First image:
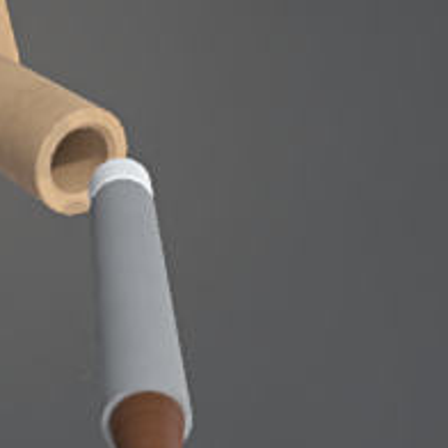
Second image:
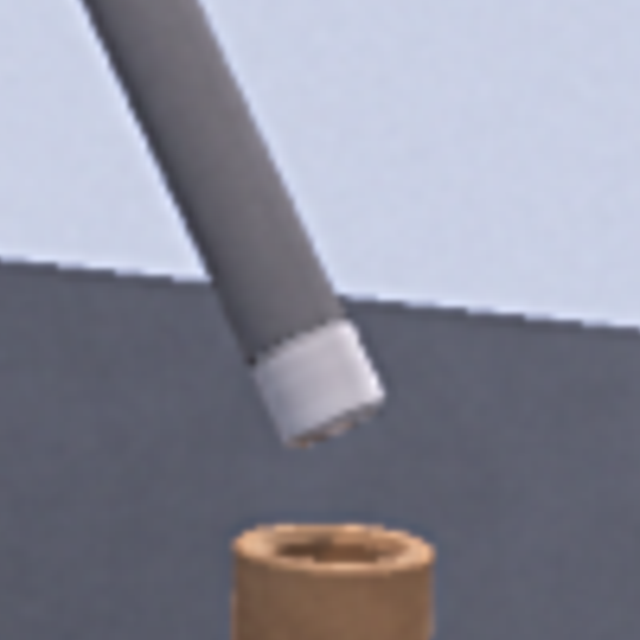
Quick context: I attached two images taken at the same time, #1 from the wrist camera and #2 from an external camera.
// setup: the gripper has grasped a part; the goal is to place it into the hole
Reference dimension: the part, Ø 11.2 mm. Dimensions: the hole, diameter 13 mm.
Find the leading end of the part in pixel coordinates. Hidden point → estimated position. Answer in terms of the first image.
(118,186)

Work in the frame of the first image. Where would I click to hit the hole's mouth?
(82,163)

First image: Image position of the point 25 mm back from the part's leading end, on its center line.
(126,247)

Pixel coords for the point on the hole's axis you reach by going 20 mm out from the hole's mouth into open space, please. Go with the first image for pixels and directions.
(142,200)

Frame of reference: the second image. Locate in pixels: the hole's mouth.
(333,545)

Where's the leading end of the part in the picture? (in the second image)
(338,429)

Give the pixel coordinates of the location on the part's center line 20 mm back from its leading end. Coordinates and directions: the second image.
(256,251)

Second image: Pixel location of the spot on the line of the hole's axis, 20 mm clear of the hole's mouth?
(340,353)

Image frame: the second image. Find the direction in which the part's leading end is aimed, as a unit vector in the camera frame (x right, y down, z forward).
[0.41, 0.90, -0.16]

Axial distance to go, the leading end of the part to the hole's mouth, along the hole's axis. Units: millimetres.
12.1 mm

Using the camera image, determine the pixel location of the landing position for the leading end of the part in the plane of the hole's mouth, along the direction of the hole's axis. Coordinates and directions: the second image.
(334,546)

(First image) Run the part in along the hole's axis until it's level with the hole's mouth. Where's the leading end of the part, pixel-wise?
(83,164)

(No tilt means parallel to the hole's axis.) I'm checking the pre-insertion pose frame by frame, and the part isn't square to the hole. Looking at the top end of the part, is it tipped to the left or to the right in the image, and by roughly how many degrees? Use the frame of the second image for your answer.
To the left, about 27°

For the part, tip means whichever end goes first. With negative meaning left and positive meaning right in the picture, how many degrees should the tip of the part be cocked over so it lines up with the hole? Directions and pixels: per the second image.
-27°

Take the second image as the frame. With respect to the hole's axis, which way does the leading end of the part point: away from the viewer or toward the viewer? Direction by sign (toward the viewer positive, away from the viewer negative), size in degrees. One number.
16

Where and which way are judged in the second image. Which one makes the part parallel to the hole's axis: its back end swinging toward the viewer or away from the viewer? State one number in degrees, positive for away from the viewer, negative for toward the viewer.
-16

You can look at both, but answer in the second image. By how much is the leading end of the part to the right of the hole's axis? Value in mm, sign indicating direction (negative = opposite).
0.1

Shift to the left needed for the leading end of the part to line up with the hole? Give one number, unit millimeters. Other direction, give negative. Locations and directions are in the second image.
0.1

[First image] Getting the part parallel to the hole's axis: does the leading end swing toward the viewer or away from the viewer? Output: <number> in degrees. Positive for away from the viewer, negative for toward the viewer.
-26

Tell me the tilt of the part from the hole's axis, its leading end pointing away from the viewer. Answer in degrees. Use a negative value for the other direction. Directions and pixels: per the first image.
26
